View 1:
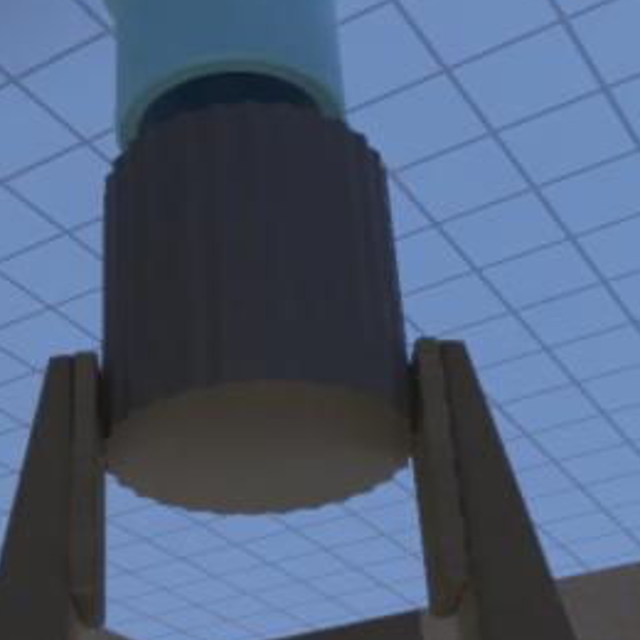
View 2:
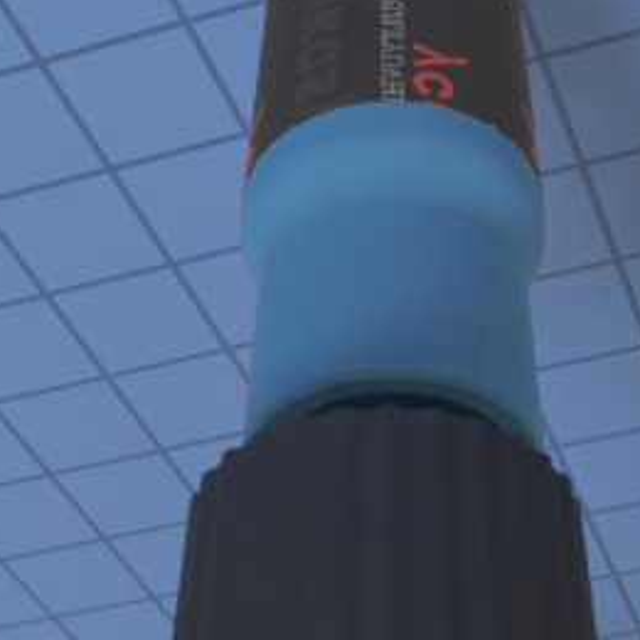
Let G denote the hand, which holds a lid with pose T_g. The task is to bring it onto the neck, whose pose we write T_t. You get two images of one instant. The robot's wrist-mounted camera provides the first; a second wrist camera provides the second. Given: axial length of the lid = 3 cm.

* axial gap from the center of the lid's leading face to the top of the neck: 6.1 mm
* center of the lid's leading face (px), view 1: (244,194)
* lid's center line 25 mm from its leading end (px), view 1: (255,407)
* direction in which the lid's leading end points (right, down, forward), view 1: [-0.01, -0.87, 0.48]
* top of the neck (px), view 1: (230,135)
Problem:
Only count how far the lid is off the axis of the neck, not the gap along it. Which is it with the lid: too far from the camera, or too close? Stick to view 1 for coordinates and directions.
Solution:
Too far from the camera, 2.1 mm.
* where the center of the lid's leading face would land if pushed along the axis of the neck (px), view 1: (241,147)
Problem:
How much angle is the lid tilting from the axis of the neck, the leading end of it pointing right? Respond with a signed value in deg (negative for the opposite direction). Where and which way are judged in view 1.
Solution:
0
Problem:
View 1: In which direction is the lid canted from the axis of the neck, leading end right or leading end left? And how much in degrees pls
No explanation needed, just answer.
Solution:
0°
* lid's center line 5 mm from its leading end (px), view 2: (384,592)
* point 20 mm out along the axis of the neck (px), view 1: (239,297)
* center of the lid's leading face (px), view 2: (384,526)
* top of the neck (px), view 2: (393,469)
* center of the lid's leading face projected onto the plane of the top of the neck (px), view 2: (385,452)
